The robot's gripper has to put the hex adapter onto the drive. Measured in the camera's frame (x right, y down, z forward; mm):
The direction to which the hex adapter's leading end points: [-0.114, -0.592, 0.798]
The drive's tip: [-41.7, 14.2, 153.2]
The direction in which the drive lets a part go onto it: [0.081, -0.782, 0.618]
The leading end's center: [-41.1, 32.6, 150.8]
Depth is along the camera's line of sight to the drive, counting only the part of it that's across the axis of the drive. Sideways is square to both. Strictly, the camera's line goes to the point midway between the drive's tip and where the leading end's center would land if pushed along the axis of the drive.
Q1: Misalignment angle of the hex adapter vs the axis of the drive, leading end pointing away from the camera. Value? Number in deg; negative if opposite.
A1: 18.0
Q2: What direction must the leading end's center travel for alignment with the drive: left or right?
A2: Left
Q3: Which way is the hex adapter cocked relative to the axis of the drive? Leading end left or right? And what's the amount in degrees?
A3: Left, 5.4°
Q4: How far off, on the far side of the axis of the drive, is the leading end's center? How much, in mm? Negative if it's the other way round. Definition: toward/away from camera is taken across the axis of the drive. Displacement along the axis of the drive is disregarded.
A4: 8.4
